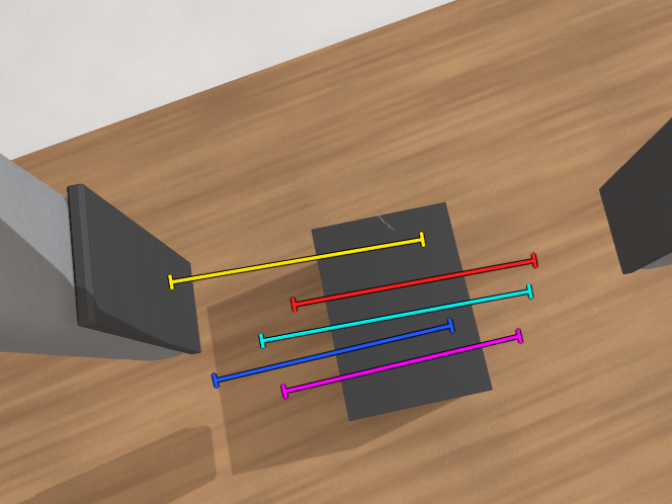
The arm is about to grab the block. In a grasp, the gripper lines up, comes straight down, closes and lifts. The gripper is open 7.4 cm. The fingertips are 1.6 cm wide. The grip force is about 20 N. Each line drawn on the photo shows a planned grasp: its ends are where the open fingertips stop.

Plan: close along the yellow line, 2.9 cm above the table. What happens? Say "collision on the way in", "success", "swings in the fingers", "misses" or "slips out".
collision on the way in
